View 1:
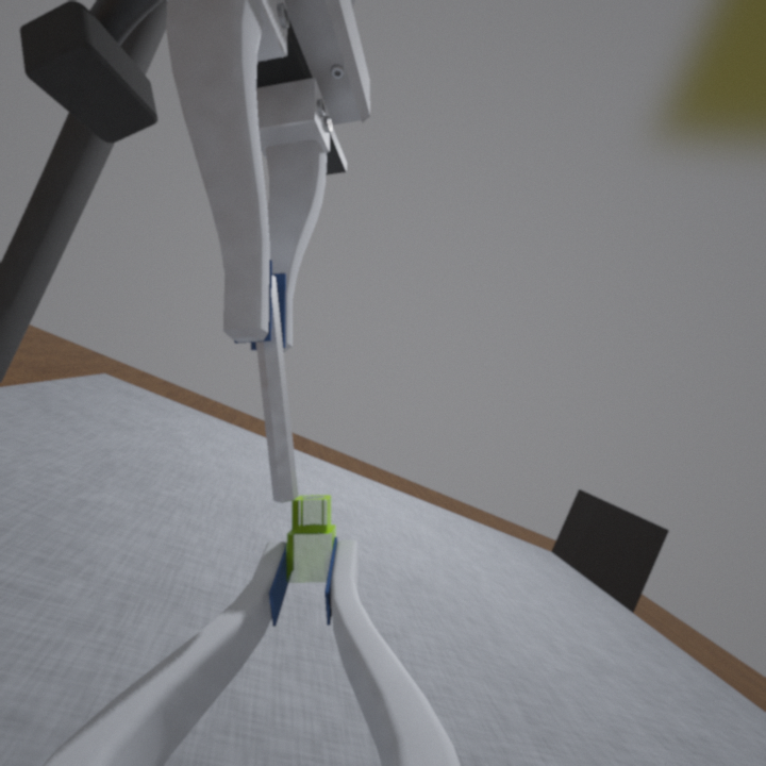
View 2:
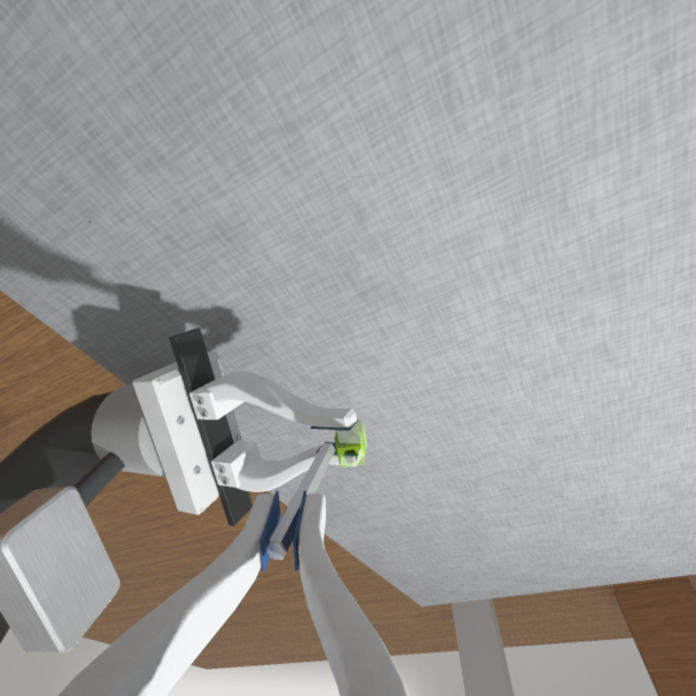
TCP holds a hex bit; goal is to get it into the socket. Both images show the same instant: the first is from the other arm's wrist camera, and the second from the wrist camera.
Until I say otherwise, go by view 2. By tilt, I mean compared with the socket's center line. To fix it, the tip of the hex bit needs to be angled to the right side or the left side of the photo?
It needs to be angled to the left side.
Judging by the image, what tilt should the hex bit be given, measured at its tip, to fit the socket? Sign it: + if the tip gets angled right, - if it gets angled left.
-10°
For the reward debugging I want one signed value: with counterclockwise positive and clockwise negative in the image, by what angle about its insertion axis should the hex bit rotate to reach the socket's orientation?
10°
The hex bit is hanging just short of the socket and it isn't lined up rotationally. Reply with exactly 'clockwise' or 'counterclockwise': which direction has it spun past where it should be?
clockwise
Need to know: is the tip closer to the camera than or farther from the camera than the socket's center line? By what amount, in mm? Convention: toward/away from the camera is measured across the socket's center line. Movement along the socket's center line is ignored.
closer, 3 mm
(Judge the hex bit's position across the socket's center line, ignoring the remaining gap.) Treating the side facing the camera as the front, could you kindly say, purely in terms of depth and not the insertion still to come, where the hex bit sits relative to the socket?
In front of it
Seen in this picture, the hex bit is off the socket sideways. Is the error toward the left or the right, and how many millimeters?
Toward the left, 11 mm
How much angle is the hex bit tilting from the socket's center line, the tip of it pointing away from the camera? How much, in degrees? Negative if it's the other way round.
+2
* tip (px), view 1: (286, 499)
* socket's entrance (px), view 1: (312, 497)
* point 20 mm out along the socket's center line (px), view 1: (312, 435)
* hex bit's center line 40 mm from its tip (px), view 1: (272, 368)
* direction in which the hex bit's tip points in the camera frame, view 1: [0.10, 0.99, 0.02]
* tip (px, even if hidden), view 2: (328, 449)
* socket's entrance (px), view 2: (350, 456)
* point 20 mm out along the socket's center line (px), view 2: (349, 481)
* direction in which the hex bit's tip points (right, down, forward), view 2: [0.19, -0.21, 0.96]
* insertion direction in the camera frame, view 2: [0.03, -0.26, 0.97]
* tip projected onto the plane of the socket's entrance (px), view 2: (328, 448)
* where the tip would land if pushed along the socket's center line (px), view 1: (286, 502)
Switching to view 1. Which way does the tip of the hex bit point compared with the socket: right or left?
Right
